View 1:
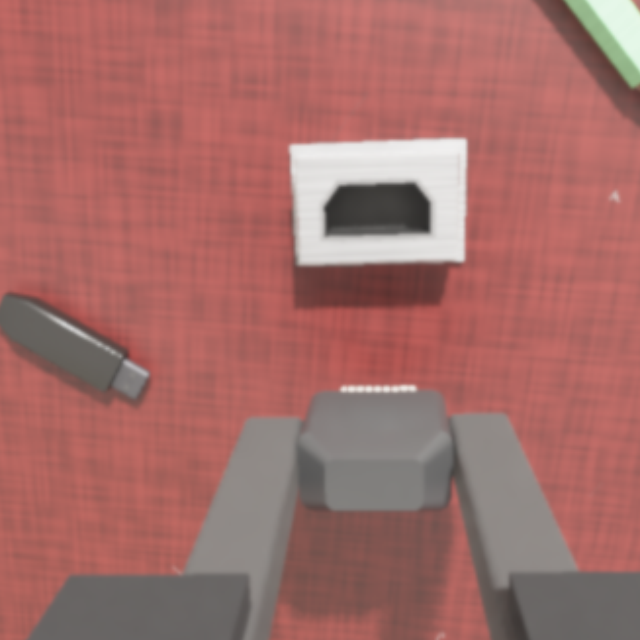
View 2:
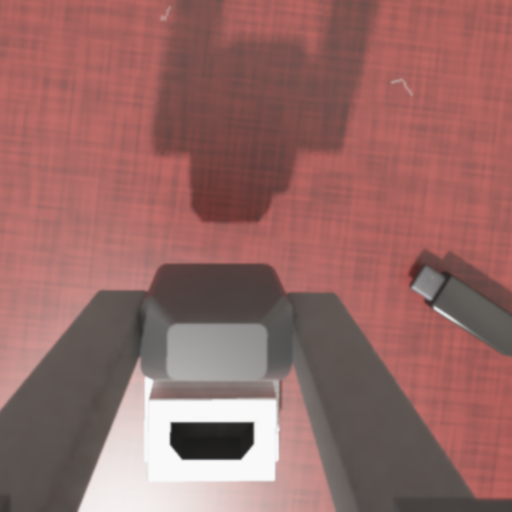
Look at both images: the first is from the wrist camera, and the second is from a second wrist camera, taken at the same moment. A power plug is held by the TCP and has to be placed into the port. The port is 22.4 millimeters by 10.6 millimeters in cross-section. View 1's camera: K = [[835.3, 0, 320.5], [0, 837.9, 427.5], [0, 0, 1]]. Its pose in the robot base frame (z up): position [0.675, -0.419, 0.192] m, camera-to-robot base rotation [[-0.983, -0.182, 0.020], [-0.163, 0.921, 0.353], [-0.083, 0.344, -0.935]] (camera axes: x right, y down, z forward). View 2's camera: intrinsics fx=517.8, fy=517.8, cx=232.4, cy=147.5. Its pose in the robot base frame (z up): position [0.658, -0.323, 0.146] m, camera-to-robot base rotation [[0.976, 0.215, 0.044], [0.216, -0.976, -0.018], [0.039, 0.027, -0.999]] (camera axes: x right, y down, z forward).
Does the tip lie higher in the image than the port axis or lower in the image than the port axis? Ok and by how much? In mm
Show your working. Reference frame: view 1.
Tip at [378, 409], port at [377, 209]
Gap along the axis ≈ 3.9 mm
Pushed straight in, it lands at [378, 403]
Its miss has a component of 194.0 px toward the bottom of the picture
Scale that way ≈ 4.59 px/mm
Offset = 194.0 / 4.59 = 42.3 mm
=> lower, 42.3 mm
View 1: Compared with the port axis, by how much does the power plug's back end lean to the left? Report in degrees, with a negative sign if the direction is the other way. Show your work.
Tip at [378, 409]
30 mm back along its center line: [375, 461]
If it were straight, that would be at [375, 461]
The difference has a component of 0.0 px to the left
At about 5.38 px/mm, that's 0.0 / 5.38 = 0.0 mm
Its back end leans asin(0.0 / 30) = 0° that way
=> 0
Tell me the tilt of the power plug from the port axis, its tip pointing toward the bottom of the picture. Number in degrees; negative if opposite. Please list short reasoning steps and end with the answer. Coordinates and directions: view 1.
Tip at [378, 409]
30 mm back along its center line: [375, 461]
If it were straight, that would be at [375, 461]
The difference has a component of 0.0 px toward the bottom of the picture
At about 4.98 px/mm, that's 0.0 / 4.98 = 0.0 mm
Its back end leans asin(0.0 / 30) = 0° that way
=> 0
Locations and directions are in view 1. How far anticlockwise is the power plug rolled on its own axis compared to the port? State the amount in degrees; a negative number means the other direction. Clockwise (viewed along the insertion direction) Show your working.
Across its tip, its midline runs from [328, 410] to [429, 409]
Matched to the port, that would run from [328, 410] to [429, 409]
So it's rolled about 0°
=> 0
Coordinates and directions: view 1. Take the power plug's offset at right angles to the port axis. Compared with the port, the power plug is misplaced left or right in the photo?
Right
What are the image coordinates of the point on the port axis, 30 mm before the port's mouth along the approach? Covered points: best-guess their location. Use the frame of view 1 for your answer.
[373, 227]
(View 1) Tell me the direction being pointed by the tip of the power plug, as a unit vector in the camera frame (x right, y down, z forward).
[0.08, -0.34, 0.94]
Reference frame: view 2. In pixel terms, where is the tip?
[215, 283]
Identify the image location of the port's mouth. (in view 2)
[212, 440]
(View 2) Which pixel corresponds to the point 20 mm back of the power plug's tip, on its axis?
[216, 311]
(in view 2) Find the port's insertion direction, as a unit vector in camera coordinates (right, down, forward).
[-0.04, -0.03, 1.00]
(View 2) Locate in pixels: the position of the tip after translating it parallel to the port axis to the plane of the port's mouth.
[215, 279]
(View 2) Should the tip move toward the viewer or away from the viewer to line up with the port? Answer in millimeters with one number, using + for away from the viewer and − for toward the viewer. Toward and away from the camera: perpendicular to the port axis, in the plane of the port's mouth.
42.2
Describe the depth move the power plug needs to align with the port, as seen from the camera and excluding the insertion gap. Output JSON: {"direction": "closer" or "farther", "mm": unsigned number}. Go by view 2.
{"direction": "farther", "mm": 42.2}
